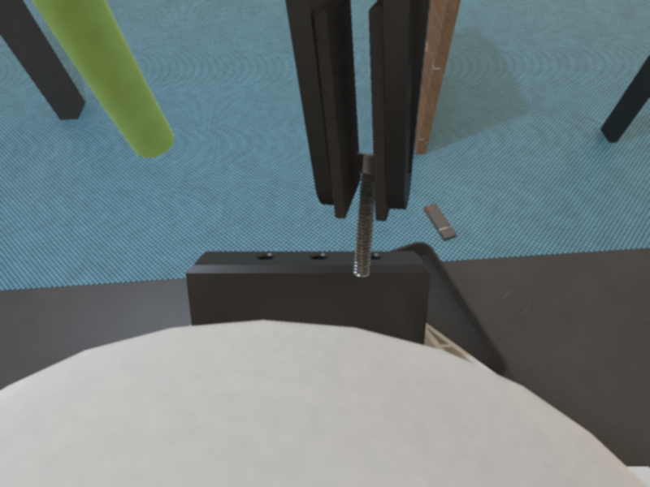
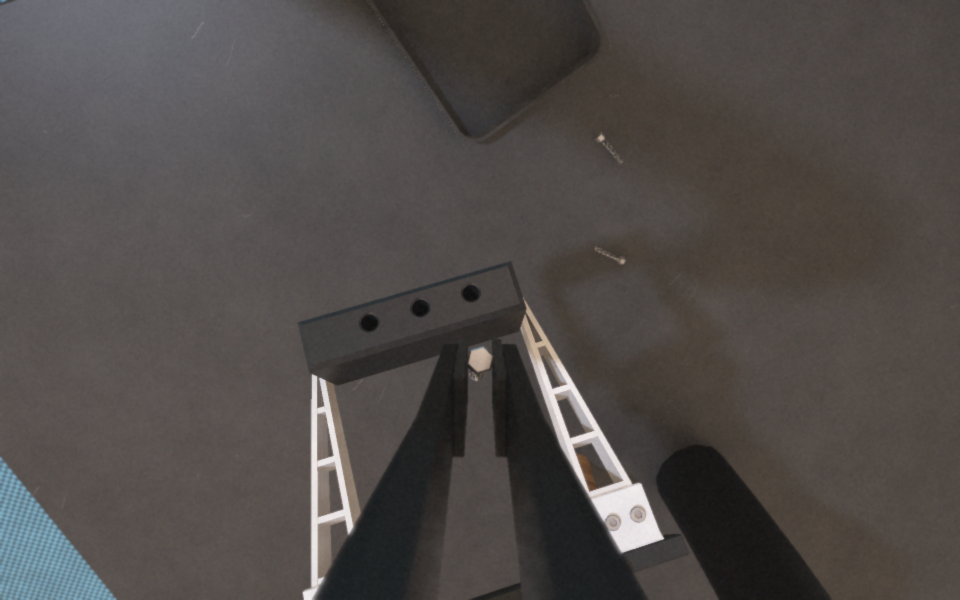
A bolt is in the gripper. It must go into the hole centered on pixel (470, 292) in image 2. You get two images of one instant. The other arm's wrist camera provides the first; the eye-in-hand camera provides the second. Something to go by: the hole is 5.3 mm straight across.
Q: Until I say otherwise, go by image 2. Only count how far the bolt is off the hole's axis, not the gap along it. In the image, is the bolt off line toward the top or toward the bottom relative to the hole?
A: Toward the bottom

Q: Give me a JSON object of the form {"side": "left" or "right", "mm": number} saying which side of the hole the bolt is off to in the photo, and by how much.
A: {"side": "right", "mm": 2}

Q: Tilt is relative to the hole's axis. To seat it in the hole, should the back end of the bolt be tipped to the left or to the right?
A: left
